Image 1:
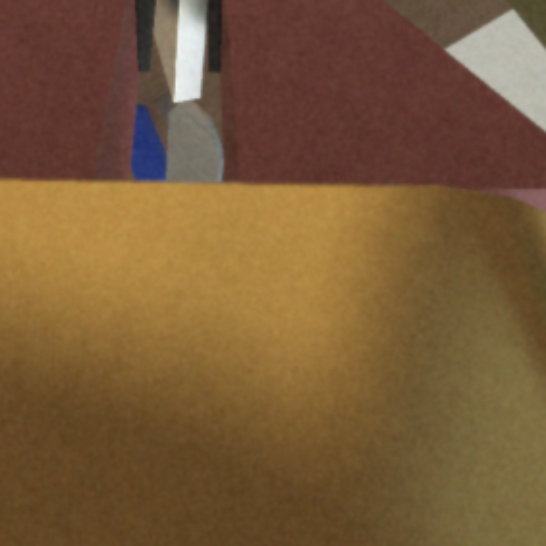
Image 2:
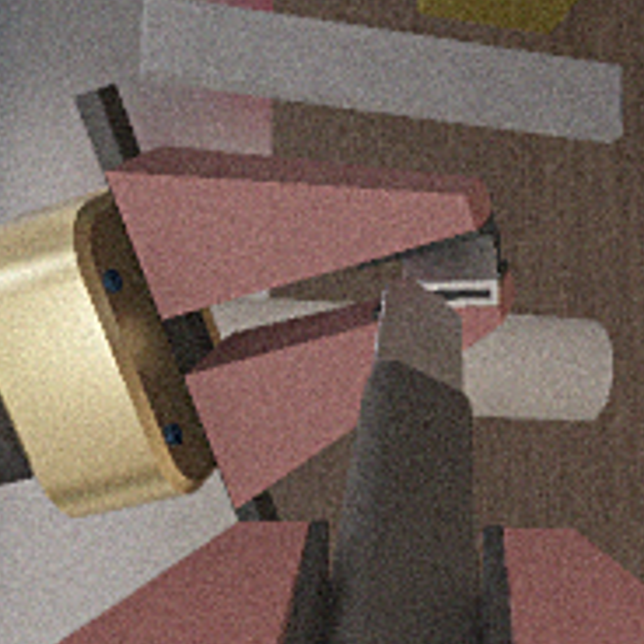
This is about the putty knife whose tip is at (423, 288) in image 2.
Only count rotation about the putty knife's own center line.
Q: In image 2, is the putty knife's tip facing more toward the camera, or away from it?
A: away
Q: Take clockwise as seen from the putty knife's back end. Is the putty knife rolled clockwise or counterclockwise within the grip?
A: clockwise
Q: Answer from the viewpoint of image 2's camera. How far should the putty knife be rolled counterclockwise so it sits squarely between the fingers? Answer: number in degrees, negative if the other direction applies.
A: 26
